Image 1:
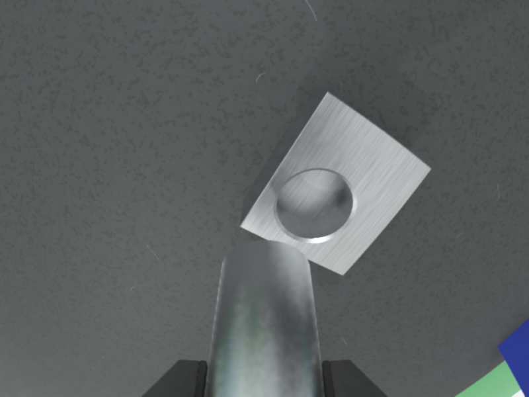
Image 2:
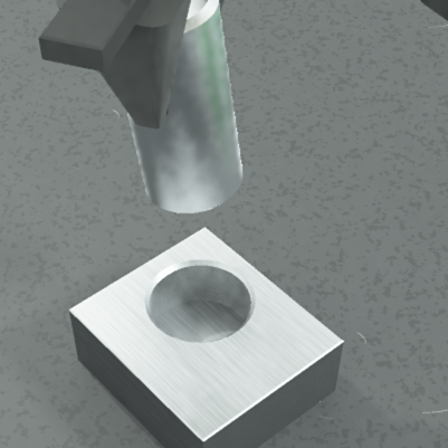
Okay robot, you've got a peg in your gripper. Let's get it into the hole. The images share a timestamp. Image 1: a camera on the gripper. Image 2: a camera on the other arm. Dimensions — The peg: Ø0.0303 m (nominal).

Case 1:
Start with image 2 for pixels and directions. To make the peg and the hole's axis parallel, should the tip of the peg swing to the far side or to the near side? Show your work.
If it were straight, the peg would be seen about 48° from end-on
It's seen about 52° from end-on
Its rear end leans 52 - 48 = 4° to the far side, so its tip points to the near side
So: far side

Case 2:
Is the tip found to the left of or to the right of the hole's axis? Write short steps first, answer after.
Tip at (194, 185), hole at (200, 299)
Gap along the axis ≈ 27.6 mm
Pushed straight in, it lands at (196, 248)
Its miss has a component of 3.1 px left
Scale that way ≈ 3.08 px/mm
Offset = 3.1 / 3.08 = 1.0 mm
So: left

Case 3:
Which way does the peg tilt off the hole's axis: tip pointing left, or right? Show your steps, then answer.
Tip at (194, 185)
30 mm back along its center line: (179, 101)
If it were straight, that would be at (193, 104)
The difference has a component of 14.2 px left
At about 3.52 px/mm, that's 14.2 / 3.52 = 4.0 mm
Its rear end leans asin(4.0 / 30) = 8° that way, so its tip points right
So: right

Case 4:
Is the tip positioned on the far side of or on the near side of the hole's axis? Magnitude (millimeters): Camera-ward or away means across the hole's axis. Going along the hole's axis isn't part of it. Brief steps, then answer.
Image 2: tip at (194, 185), hole at (200, 299)
Image 1: tip at (265, 267), hole at (315, 207)
Let g be the gap along the axis, d the offset away from image 2's camera, and s the offset to the right in image 2
s ≈ -1.0 mm
In image 2 it looks 35.2 mm out along the axis: 0.67 g + 0.75 d = 35.2
In image 1 it looks -22.5 mm across the axis (right is positive): -1.0 d = -22.5
Solving: g = 27.4 mm, d = 22.5 mm
So: far side, 22.5 mm
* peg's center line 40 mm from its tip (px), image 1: (264, 376)
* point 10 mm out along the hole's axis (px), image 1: (319, 220)
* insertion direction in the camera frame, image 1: [0.00, -0.45, 0.89]
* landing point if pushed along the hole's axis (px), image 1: (265, 226)

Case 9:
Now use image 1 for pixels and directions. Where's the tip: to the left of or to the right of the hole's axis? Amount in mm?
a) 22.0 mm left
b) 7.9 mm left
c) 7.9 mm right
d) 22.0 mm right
a

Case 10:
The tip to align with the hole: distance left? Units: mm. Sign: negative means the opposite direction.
-22.0
